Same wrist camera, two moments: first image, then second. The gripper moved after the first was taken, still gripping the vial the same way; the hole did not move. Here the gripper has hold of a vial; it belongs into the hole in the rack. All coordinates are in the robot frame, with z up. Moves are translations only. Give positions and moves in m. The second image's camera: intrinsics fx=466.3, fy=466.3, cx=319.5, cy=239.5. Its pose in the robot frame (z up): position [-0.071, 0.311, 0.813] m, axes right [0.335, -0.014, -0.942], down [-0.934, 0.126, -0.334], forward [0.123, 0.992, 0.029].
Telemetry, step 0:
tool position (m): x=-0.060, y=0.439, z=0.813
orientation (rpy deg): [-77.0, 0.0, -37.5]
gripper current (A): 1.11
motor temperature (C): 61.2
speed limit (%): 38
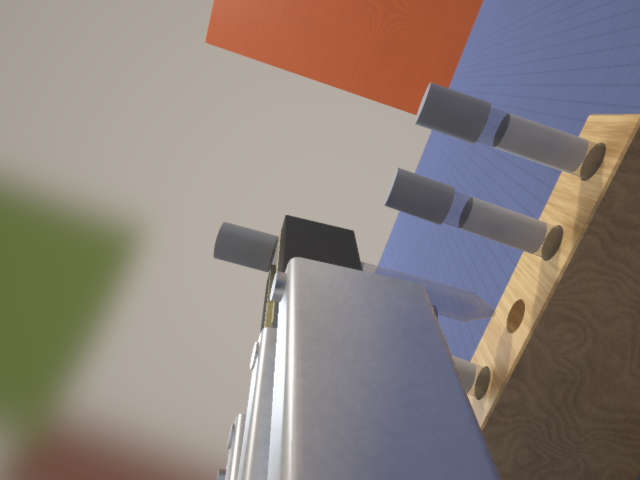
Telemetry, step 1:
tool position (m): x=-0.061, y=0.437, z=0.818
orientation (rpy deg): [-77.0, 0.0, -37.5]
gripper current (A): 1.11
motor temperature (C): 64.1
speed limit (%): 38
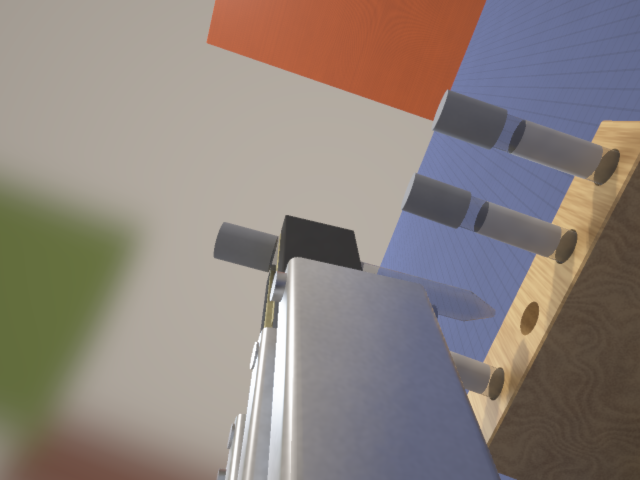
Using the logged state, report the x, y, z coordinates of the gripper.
x=-0.061, y=0.437, z=0.818

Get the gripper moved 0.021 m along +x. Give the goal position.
x=-0.040, y=0.437, z=0.818

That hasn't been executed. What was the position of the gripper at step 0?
x=-0.060, y=0.439, z=0.813
